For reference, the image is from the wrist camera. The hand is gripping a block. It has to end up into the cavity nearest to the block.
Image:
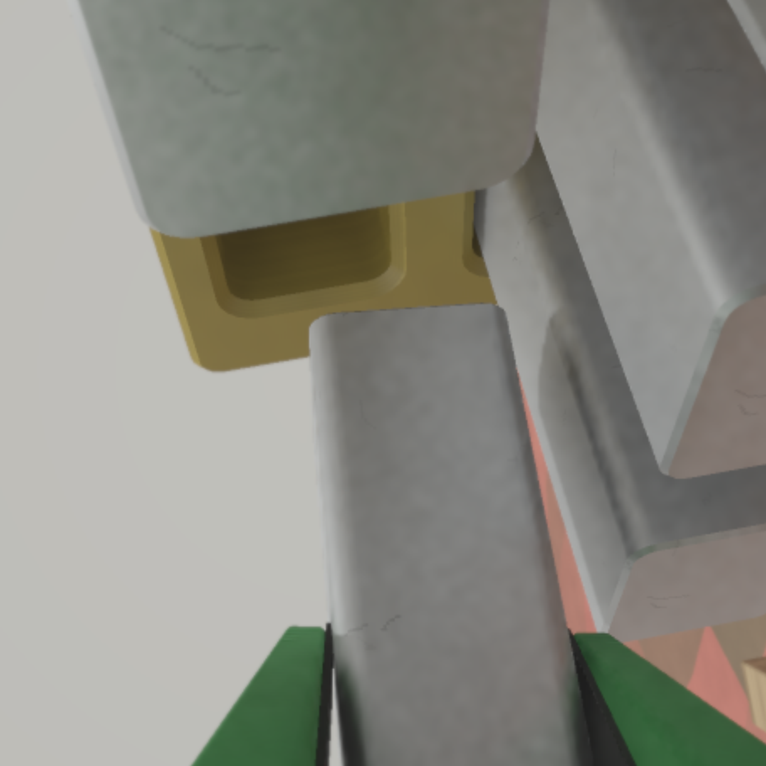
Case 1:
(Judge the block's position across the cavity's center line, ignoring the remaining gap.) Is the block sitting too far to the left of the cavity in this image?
No
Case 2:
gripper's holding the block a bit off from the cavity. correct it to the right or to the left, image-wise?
to the left
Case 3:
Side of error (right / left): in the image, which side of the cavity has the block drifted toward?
Right
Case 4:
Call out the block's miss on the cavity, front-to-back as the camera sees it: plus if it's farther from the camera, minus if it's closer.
-6.4 mm
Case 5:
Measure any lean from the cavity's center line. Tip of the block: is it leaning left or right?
Right.
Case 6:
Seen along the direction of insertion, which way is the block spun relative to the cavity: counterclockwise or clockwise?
It's spun clockwise.
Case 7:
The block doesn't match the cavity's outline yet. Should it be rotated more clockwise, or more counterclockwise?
It should be rotated more counterclockwise.
